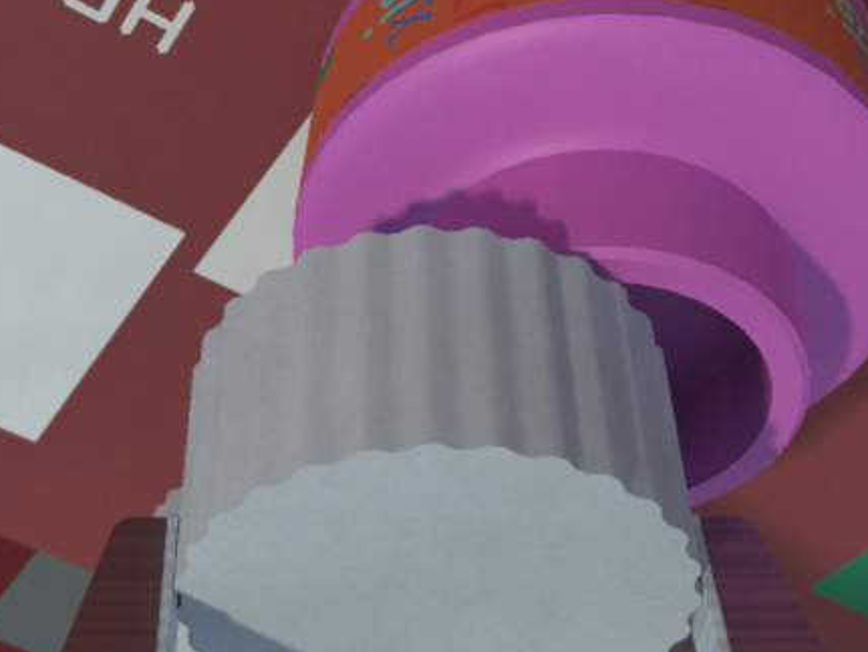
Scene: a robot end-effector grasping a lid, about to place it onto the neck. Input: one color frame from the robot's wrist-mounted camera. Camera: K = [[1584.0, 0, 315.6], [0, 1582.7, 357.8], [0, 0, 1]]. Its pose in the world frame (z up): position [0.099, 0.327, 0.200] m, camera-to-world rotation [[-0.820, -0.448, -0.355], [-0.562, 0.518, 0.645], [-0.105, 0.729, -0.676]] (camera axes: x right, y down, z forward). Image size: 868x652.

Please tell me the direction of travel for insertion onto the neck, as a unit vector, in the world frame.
[0.00, 0.00, -1.00]
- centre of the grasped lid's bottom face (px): (427,396)
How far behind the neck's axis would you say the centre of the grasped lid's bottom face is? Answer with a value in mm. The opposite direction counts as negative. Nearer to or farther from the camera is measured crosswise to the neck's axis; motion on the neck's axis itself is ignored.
-2.5
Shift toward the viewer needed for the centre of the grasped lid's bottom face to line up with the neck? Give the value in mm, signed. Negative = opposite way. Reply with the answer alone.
-2.5
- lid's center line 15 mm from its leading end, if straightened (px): (417,517)
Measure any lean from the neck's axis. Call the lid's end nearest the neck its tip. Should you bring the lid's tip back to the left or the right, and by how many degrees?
The right, 5.1°
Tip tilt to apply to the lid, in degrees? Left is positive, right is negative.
-5.1°
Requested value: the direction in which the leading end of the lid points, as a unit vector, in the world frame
[0.08, 0.04, -1.00]
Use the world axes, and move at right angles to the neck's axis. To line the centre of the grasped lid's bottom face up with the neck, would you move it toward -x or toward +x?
-x
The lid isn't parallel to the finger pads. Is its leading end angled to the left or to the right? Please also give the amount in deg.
0.9° right
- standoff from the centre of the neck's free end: 2.2 mm
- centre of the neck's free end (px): (598,402)
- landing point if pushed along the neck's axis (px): (428,380)
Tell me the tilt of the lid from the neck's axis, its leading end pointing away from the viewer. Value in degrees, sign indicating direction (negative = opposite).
-1.1
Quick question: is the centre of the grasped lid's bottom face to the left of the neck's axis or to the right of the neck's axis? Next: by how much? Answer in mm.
16.9 mm left
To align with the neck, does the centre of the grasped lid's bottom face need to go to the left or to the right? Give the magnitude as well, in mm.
16.9 mm right
